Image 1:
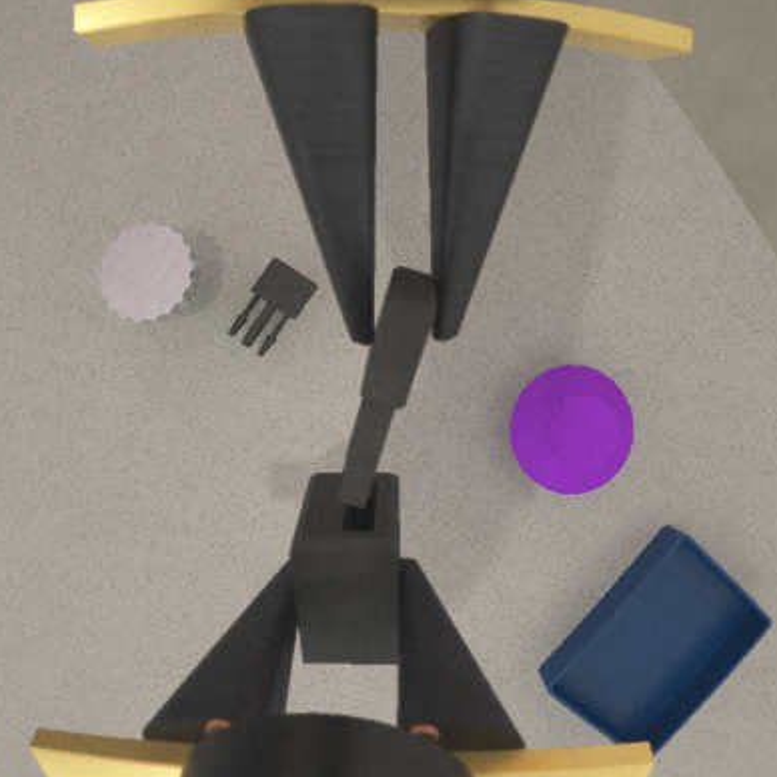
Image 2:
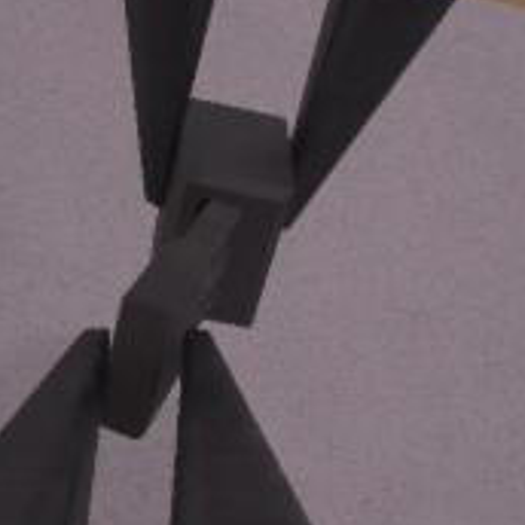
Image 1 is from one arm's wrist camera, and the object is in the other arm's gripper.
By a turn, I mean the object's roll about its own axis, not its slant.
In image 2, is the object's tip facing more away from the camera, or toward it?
Away
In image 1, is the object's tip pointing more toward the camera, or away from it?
Away
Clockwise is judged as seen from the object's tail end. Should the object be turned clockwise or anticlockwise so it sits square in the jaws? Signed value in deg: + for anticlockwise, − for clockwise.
14.7
